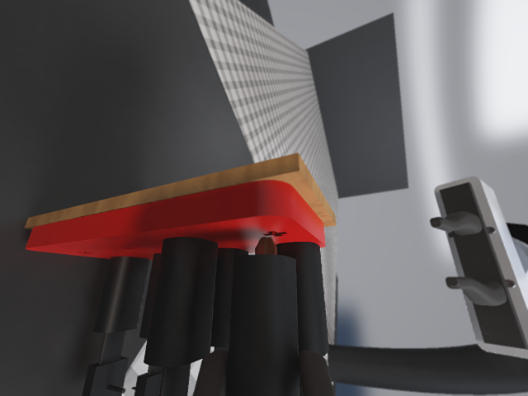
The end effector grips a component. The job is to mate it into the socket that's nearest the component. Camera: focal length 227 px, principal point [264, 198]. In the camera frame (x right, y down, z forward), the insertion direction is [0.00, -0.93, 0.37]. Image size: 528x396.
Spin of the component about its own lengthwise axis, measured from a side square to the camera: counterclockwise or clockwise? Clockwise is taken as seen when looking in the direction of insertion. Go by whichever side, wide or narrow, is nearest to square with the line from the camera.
counterclockwise

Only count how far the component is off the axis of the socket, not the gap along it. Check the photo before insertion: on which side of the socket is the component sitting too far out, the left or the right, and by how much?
The left, 2.4 mm

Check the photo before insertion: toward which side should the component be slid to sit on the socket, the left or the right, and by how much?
The right, 2.4 mm
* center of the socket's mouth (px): [274, 233]
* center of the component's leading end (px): [266, 237]
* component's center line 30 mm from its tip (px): [264, 369]
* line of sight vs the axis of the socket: 77.5 degrees
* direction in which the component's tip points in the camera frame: [0.02, -0.93, 0.36]
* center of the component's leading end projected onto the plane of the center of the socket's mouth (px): [266, 234]
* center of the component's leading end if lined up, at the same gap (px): [274, 237]
